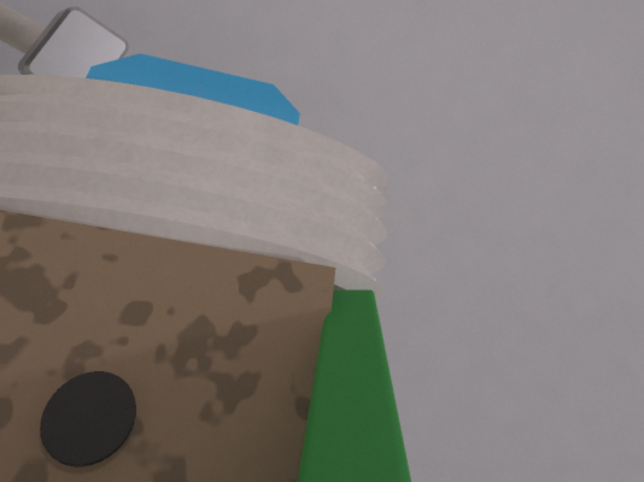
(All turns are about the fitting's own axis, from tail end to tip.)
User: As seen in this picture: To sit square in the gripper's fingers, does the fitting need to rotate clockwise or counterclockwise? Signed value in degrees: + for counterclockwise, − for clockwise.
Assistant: 19

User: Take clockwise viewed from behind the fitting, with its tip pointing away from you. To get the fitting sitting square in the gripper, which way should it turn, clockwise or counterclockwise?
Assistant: counterclockwise
